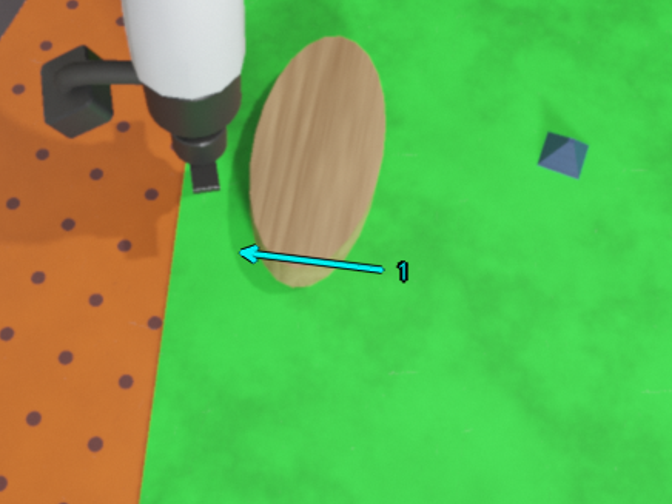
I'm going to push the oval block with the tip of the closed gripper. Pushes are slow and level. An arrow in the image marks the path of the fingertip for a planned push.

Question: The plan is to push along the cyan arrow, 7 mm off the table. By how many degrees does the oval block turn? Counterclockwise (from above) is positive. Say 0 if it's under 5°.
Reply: -34
